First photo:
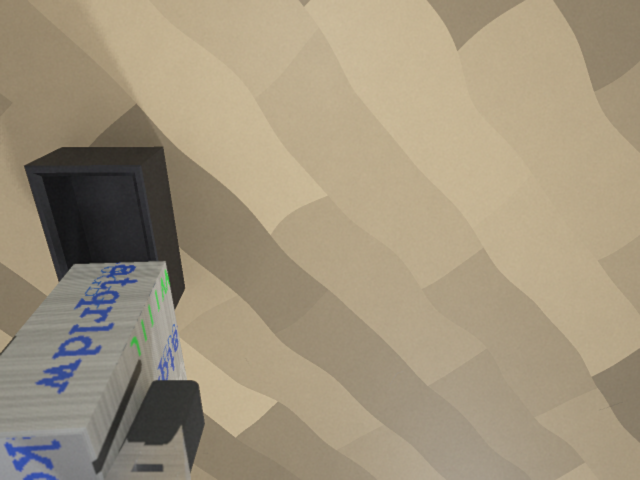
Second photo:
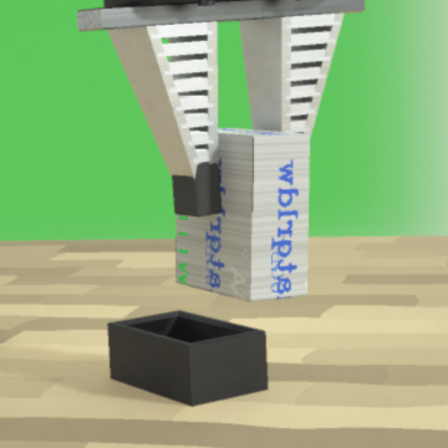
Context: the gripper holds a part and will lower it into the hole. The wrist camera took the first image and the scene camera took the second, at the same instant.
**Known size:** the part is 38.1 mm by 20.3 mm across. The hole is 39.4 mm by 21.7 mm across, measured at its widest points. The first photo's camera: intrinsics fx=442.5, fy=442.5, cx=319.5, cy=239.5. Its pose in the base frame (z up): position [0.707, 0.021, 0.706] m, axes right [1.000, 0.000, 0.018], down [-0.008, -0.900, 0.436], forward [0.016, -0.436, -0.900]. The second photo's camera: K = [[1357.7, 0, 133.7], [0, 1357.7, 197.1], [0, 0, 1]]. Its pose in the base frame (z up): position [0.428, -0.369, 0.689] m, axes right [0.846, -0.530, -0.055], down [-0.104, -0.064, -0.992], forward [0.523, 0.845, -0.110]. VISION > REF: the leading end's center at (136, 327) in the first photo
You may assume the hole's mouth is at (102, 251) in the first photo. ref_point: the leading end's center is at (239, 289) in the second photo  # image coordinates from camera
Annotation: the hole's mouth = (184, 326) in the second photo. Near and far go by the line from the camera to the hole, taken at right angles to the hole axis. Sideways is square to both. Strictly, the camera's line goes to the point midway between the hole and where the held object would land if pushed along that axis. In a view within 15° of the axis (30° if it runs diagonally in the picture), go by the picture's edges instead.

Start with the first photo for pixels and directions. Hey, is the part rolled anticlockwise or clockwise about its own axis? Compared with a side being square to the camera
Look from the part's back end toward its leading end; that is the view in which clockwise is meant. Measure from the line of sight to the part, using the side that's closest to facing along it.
Anticlockwise

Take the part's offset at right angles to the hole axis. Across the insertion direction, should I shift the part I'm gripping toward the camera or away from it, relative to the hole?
I should shift it toward the camera.

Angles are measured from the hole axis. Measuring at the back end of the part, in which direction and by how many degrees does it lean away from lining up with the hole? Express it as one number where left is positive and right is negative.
-3°

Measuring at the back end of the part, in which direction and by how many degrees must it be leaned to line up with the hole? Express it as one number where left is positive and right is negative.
+3°

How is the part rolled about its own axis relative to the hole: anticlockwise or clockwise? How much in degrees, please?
0°

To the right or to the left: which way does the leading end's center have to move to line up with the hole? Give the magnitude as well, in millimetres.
18 mm left

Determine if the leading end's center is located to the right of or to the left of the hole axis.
Right
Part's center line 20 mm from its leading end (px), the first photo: (108, 388)
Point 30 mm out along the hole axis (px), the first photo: (37, 321)
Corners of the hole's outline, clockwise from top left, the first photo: (38, 177), (130, 177), (156, 314), (78, 314)
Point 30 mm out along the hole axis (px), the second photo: (179, 228)
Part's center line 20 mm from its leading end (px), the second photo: (240, 222)
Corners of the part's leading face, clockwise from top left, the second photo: (177, 283), (229, 278), (304, 296), (251, 302)
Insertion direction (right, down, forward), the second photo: [0.05, 0.99, 0.11]
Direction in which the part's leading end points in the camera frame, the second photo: [0.00, 0.99, 0.10]
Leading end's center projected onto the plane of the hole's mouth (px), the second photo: (241, 328)
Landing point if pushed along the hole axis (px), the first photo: (151, 301)

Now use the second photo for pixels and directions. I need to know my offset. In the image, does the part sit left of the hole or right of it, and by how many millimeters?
Right of it, 17 mm
